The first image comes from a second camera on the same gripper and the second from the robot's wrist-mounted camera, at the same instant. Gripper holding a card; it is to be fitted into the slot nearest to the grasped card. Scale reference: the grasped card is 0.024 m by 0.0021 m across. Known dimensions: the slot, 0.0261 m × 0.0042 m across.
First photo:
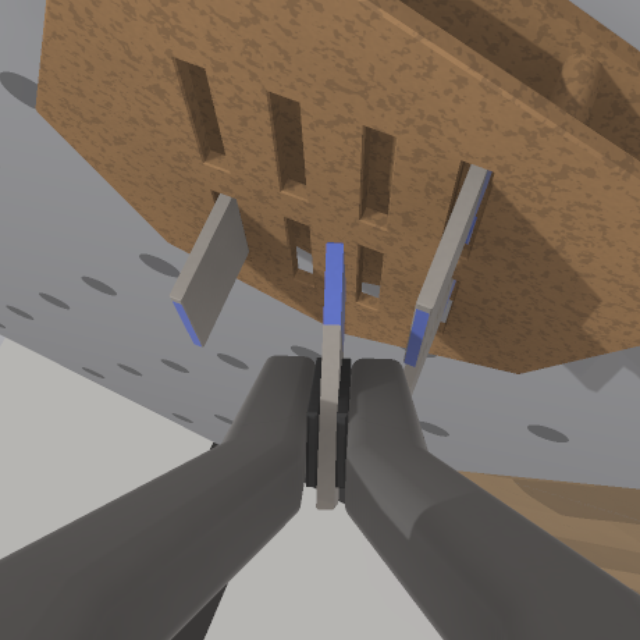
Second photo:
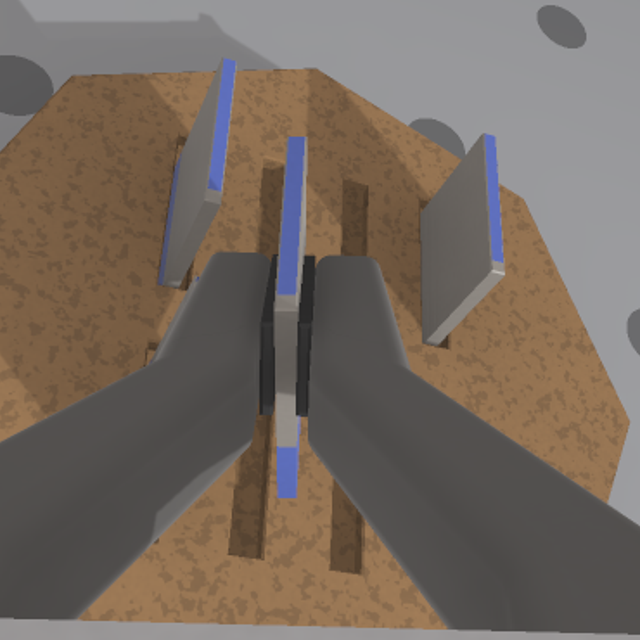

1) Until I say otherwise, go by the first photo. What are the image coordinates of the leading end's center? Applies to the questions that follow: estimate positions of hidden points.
(337, 266)

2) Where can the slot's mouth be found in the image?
(376, 183)

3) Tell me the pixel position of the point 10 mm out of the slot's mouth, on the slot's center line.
(349, 244)

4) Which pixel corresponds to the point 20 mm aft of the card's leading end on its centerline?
(331, 414)

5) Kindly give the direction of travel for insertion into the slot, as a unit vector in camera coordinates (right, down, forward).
[0.36, -0.88, 0.30]

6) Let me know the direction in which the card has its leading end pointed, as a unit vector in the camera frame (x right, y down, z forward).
[0.03, -0.99, 0.15]

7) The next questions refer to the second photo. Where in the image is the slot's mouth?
(253, 454)

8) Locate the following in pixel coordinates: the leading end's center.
(291, 409)

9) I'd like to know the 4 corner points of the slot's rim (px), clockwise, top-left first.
(245, 360), (275, 366), (262, 557), (228, 552)

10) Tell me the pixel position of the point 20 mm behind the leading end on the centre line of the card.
(291, 297)

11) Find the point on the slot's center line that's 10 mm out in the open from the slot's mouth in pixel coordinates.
(278, 423)

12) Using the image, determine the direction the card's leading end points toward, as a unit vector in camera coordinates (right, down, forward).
[-0.04, 0.69, 0.72]

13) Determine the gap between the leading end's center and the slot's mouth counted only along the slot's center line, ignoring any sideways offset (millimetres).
13.4

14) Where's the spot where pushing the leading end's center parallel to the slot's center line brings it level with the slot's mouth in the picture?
(257, 451)

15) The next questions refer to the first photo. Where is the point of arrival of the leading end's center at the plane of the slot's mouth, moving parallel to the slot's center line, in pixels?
(373, 184)

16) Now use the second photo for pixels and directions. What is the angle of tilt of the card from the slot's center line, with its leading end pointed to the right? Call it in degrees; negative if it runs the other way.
19

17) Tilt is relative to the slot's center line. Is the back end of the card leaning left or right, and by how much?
Left, 19°

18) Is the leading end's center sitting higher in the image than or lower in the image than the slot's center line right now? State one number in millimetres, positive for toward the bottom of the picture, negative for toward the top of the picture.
-0.4

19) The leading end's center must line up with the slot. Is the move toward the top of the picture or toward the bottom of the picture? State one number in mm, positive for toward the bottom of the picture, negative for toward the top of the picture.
0.4

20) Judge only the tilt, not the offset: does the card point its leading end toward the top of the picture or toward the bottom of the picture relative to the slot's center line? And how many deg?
10° down

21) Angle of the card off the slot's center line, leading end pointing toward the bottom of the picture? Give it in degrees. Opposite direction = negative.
10

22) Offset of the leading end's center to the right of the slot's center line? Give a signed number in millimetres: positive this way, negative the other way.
0.5

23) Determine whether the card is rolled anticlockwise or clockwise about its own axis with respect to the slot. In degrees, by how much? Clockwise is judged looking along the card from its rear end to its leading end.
1° clockwise

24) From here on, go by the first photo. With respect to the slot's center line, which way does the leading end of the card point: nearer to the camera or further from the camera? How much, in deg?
7° nearer

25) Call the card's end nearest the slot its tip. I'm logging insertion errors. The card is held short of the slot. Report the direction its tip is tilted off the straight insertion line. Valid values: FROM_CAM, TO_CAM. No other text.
TO_CAM
